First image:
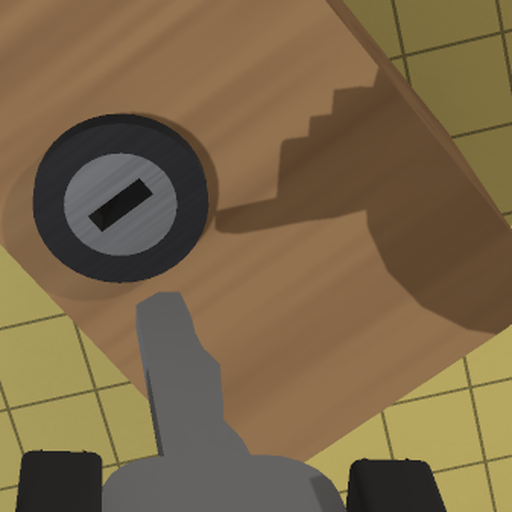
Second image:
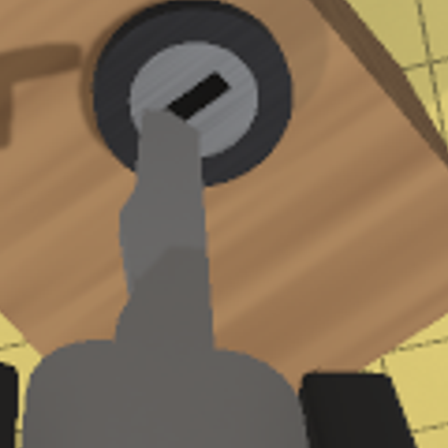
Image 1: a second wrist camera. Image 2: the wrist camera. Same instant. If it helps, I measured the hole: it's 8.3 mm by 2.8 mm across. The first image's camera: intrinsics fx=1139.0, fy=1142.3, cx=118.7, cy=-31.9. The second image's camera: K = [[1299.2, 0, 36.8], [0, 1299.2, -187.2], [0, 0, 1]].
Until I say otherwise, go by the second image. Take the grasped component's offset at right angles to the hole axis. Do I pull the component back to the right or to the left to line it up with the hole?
right

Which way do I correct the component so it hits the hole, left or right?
right

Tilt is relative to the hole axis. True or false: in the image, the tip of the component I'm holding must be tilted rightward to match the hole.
False

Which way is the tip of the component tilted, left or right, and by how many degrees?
Right, 5 degrees

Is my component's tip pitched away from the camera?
No.

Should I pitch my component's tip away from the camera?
Yes.

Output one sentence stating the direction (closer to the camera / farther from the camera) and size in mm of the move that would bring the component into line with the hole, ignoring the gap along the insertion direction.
Move it 6.2 mm farther from the camera.

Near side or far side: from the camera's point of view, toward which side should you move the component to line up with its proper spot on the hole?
Far side

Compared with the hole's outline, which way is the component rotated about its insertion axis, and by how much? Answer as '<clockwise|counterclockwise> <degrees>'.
clockwise 41

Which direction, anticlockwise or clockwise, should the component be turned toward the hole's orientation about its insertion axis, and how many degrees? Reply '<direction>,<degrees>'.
anticlockwise,41
